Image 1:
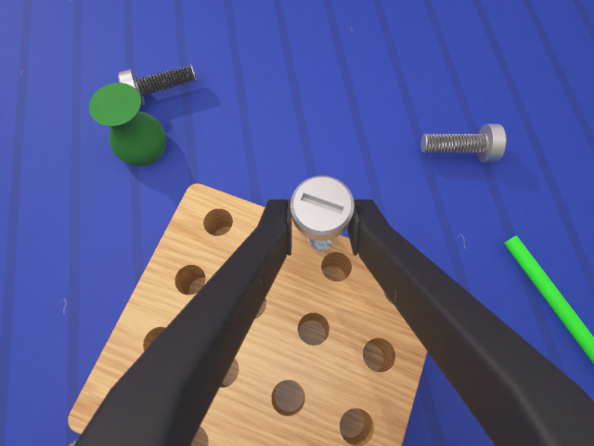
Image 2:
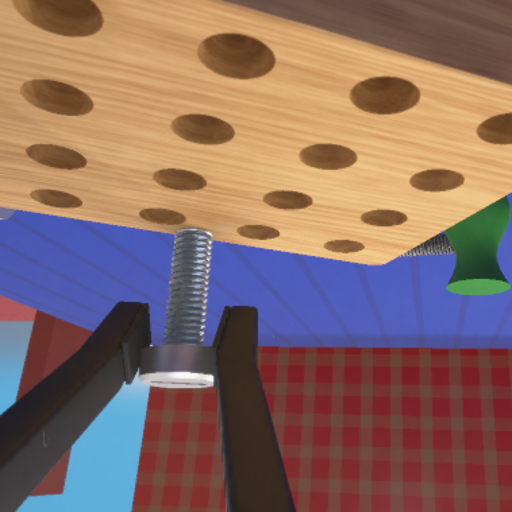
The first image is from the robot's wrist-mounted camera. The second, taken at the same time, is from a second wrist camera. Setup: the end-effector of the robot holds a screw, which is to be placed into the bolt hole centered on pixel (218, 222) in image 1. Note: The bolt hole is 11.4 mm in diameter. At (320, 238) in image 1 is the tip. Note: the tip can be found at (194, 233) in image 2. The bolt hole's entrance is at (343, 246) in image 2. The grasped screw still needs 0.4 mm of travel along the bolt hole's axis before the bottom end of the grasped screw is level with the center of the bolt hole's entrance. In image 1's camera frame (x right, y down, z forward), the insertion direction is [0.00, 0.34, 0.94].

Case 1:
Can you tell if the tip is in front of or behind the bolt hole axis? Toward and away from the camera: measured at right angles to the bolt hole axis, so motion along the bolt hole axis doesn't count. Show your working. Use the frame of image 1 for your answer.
Image 1: tip at (320, 238), bolt hole at (218, 222)
Image 2: tip at (194, 233), bolt hole at (343, 246)
Let g be the gap along the axis, d the offset away from image 1's camera, and s the offset to the right in image 1
s ≈ 37.4 mm
In image 1 it looks -22.8 mm out along the axis: 0.39 g + 0.88 d - 0.27 s = -22.8
In image 2 it looks -2.2 mm out along the axis: 0.95 g + 0.31 d + 0.05 s = -2.2
Solving: g = 0.5 mm, d = -14.7 mm
Final answer: in front
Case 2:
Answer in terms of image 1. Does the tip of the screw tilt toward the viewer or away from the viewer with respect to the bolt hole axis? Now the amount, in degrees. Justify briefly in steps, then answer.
Tip at (320, 238)
30 mm back along its center line: (321, 212)
If it were straight, that would be at (325, 209)
The difference has a component of 2.2 px toward the viewer
At about 2.98 px/mm, that's 2.2 / 2.98 = 0.7 mm
Its tail end leans asin(0.7 / 30) = 1° that way, so its tip points away from the viewer
Final answer: 1° away
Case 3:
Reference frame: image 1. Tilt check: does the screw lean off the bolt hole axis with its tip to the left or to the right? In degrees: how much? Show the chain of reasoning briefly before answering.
Tip at (320, 238)
30 mm back along its center line: (321, 212)
If it were straight, that would be at (325, 209)
The difference has a component of 4.3 px to the left
At about 3.16 px/mm, that's 4.3 / 3.16 = 1.4 mm
Its tail end leans asin(1.4 / 30) = 3° that way, so its tip points to the right
Final answer: 3° right
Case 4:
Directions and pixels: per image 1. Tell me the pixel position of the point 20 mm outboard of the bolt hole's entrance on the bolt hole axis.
(207, 201)
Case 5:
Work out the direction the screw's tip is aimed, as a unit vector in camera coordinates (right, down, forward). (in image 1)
[0.04, 0.31, 0.95]
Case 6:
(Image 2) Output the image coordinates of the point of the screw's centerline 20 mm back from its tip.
(186, 308)
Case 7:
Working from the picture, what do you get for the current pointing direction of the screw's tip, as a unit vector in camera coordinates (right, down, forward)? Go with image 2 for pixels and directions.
[-0.01, -0.90, 0.43]
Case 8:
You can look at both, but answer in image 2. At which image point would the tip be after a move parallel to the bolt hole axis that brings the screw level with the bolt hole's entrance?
(194, 232)
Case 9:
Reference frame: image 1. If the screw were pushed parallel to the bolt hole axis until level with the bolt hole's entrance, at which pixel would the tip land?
(320, 239)
